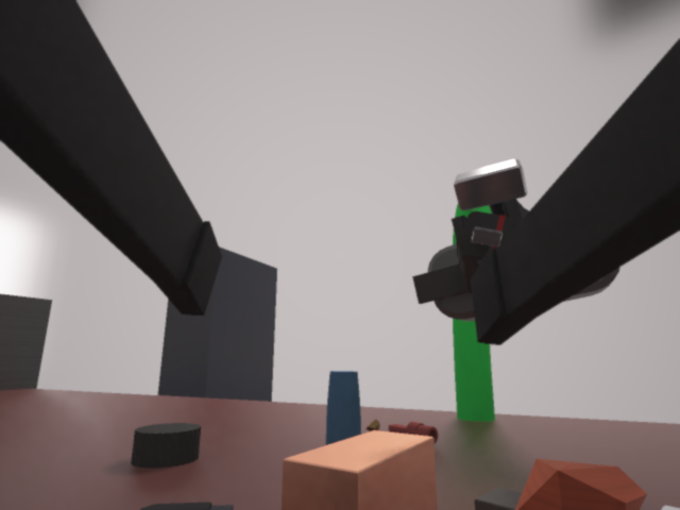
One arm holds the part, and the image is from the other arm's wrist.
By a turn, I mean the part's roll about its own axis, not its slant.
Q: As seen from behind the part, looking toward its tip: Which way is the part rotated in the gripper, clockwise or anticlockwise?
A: Anticlockwise
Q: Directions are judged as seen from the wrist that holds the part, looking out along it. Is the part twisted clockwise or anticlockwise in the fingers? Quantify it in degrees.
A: Anticlockwise, 29 degrees
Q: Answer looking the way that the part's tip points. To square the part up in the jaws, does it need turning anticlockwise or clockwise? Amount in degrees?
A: Clockwise, 29 degrees
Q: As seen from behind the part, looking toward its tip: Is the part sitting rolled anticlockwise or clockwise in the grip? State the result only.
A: Anticlockwise
